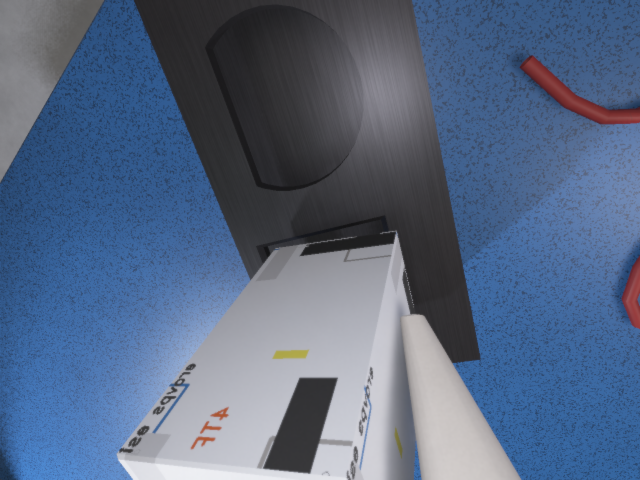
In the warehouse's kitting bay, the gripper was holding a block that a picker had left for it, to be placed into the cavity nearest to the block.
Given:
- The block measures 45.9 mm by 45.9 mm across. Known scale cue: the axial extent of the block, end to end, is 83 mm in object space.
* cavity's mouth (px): [336, 289]
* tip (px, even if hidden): [348, 292]
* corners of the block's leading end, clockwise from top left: [278, 248], [395, 231], [418, 335], [312, 339]
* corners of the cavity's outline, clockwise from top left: [261, 249], [381, 221], [409, 328], [299, 346]
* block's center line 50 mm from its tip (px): [311, 401]
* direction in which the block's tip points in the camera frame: [0.27, -0.46, 0.85]
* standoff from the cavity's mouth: 0.6 cm
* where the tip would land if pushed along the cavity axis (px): [350, 283]
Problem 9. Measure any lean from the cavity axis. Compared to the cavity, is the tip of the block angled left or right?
Right.
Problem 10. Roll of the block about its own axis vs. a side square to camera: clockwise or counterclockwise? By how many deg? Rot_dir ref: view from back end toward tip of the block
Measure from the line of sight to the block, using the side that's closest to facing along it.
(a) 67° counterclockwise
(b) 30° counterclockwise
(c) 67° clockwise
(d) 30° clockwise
b
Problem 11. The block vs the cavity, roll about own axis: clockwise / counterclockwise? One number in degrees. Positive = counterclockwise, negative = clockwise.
-2
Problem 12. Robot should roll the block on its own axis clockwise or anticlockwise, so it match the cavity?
anticlockwise
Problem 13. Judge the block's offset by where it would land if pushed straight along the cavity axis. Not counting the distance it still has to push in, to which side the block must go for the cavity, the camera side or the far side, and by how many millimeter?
To the far side, 4 mm.
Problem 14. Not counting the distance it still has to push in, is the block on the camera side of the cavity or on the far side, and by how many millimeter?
On the camera side, 4 mm.
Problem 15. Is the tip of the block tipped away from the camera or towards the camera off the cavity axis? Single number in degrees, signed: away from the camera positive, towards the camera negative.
-6
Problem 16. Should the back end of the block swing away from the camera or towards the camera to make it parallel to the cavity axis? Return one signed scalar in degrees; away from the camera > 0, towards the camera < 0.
-6
